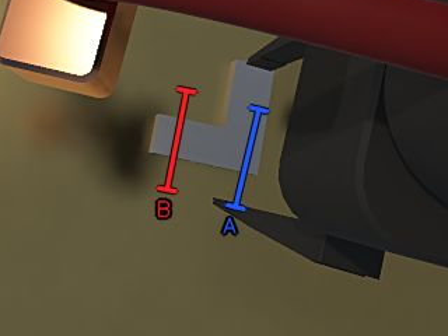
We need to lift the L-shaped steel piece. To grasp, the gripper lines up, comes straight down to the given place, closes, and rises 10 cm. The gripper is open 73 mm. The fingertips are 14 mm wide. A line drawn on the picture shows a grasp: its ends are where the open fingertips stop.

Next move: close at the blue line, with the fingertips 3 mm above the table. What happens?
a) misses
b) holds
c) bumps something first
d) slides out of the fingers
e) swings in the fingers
c
